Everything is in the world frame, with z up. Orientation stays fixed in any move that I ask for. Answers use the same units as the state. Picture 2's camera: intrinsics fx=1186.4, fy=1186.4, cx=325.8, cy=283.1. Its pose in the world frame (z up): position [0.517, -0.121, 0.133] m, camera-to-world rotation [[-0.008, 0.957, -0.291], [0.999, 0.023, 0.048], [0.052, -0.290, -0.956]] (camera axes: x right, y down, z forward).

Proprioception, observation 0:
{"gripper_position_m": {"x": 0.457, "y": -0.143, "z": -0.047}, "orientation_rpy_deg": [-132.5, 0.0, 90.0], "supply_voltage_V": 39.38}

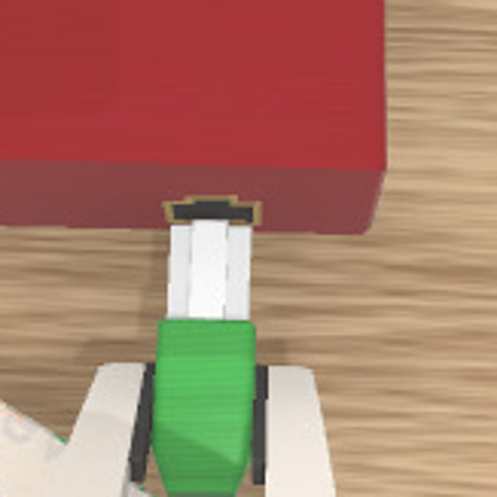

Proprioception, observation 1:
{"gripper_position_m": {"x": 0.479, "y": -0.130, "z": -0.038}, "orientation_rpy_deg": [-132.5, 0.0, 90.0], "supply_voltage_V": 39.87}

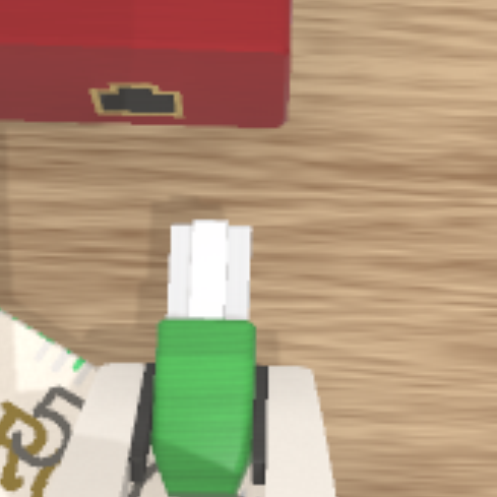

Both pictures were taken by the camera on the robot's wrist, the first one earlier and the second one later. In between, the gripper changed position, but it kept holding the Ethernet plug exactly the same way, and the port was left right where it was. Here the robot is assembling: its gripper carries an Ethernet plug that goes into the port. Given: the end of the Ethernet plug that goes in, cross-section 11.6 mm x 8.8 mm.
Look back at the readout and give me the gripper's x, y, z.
{"x": 0.479, "y": -0.130, "z": -0.038}
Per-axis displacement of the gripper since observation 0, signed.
{"x": 0.022, "y": 0.013, "z": 0.009}
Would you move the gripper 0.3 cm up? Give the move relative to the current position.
{"x": 0.000, "y": 0.000, "z": 0.003}
